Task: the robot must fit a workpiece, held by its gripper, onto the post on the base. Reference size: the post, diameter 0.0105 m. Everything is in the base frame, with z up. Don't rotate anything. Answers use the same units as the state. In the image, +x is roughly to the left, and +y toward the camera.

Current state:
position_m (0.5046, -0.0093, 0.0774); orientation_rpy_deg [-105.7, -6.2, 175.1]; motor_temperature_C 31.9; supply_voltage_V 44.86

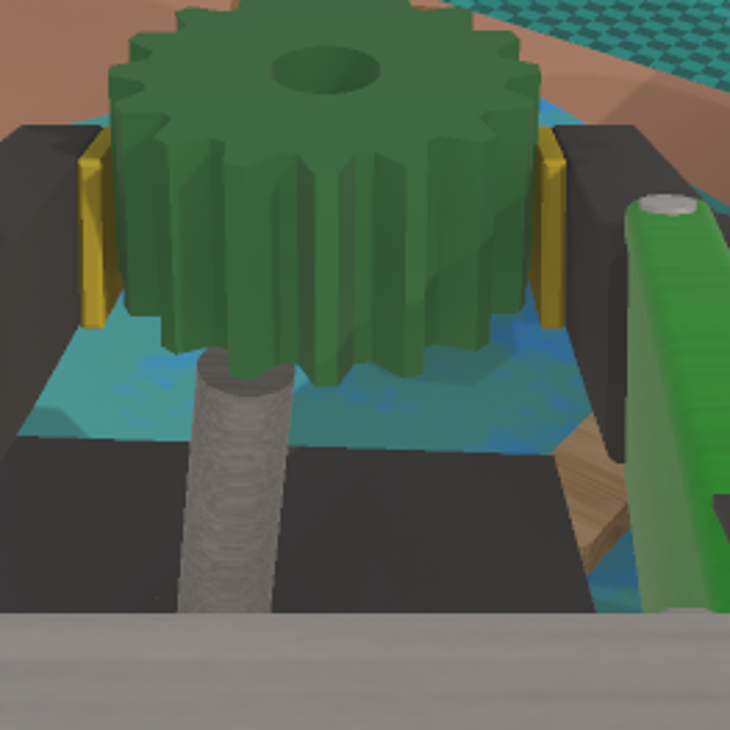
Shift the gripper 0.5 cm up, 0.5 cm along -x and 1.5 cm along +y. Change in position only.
(-0.0050, 0.0150, 0.0050)
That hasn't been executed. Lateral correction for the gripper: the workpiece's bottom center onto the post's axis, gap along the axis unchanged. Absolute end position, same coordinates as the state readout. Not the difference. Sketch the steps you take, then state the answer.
Now at (0.5046, -0.0093, 0.0774)
Move by (0.0072, -0.0002, 0.0000)
x: 0.5046 + 0.0072 = 0.5118
y: -0.0093 - 0.0002 = -0.0095
z: 0.0774 + 0.0000 = 0.0774
So: (0.5118, -0.0095, 0.0774)
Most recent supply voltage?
44.86 V
